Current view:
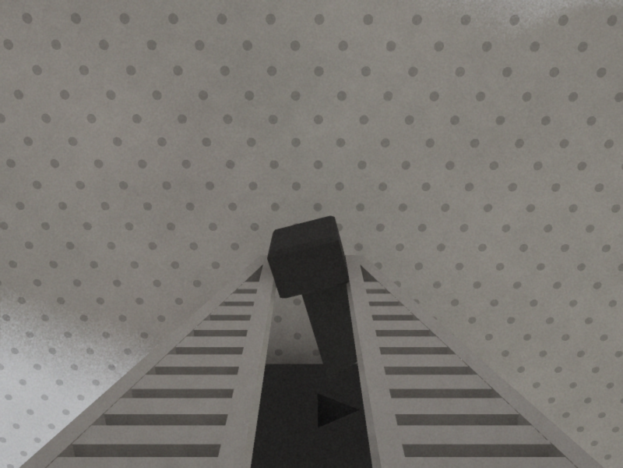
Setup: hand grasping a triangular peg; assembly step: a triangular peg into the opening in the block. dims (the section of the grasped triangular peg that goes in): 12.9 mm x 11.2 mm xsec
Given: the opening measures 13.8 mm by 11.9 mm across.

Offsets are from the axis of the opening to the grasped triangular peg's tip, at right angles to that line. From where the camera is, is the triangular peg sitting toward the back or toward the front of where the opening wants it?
back

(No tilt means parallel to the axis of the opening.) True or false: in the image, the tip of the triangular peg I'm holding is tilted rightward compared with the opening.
True

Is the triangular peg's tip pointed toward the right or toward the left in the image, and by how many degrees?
Toward the right, 15°

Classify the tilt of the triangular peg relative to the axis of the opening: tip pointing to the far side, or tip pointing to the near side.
Far side

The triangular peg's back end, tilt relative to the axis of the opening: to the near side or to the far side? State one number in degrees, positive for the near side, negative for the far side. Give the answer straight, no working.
2
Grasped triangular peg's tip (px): [340, 363]
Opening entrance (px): [331, 409]
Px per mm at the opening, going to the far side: 2.5
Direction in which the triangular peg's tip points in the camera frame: [0.26, 0.90, 0.34]
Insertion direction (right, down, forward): [0.00, 0.94, 0.34]
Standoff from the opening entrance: 12.5 mm
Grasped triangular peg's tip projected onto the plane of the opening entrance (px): [339, 399]
